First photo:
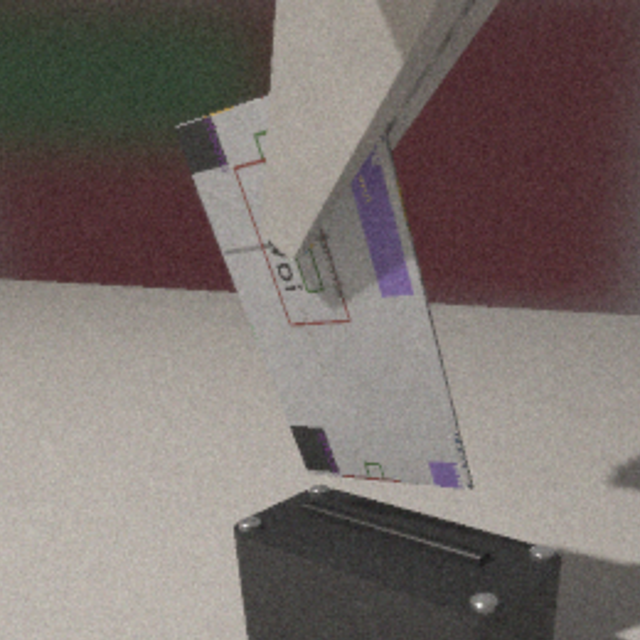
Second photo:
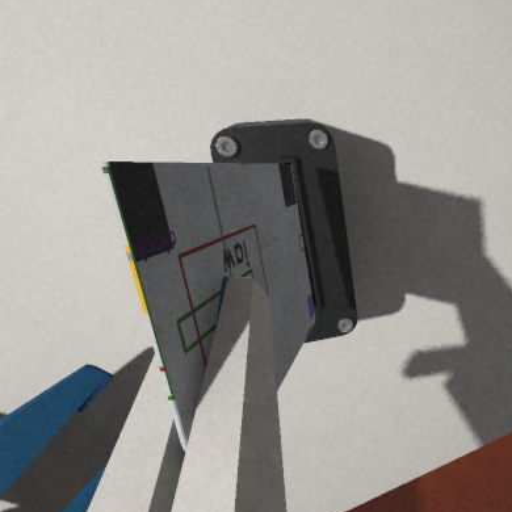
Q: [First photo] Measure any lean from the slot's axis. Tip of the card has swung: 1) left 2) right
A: 2

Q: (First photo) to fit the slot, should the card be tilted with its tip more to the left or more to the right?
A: left

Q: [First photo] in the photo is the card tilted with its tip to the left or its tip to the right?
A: right

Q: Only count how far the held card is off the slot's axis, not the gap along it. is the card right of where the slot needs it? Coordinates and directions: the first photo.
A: no

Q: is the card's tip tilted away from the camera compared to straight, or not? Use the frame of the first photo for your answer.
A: yes

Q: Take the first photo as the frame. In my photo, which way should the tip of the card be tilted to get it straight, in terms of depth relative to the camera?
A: Toward the camera

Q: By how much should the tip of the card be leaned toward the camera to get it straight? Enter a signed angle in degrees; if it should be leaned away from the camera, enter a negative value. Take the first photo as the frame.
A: 6°

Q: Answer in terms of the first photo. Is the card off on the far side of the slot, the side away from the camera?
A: Yes

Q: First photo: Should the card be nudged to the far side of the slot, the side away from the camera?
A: No
